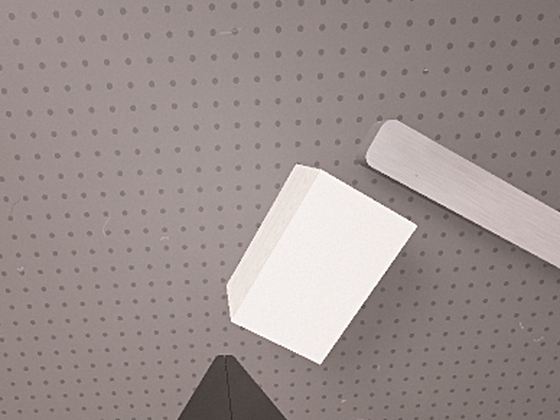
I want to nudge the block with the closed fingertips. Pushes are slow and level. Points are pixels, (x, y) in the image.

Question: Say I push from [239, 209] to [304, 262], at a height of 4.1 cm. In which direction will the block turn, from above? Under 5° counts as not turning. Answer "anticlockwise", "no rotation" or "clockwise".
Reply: no rotation
